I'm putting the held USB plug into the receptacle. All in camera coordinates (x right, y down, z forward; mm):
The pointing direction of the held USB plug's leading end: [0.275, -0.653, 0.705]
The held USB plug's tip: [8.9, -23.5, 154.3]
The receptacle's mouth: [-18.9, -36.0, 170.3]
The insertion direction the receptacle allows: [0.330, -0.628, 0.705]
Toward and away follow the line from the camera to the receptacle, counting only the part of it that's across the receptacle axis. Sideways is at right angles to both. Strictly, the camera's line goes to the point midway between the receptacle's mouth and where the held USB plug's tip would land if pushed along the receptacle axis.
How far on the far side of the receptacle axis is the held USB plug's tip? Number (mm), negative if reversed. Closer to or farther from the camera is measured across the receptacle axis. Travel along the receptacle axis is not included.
-18.0
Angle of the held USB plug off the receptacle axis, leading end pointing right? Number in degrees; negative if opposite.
-3.4
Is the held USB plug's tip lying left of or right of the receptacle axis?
Right
